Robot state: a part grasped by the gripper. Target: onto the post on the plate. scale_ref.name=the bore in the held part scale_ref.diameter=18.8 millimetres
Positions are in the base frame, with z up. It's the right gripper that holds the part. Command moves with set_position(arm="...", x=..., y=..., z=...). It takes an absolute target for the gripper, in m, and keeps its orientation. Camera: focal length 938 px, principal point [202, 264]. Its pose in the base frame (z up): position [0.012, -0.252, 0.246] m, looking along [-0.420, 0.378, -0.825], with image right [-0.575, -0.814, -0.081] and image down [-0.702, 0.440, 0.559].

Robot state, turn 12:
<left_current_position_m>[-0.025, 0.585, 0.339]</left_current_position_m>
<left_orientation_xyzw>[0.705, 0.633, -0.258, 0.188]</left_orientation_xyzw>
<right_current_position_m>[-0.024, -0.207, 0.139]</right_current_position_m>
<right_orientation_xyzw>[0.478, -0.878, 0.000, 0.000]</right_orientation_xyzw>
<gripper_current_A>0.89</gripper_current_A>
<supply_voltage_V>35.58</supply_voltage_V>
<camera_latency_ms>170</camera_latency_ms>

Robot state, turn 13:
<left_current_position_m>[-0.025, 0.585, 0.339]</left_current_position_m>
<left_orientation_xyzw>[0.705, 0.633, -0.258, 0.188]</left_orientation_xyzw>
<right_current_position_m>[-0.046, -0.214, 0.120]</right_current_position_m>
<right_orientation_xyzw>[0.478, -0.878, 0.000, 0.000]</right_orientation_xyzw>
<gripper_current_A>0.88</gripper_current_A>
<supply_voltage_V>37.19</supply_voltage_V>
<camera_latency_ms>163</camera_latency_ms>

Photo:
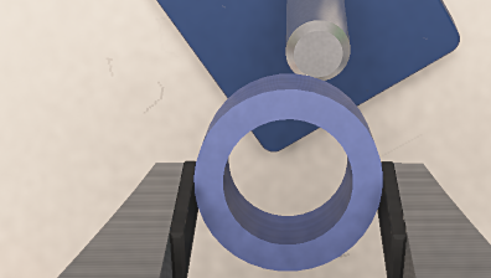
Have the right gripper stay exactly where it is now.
set_position(arm="right", x=-0.046, y=-0.214, z=0.120)
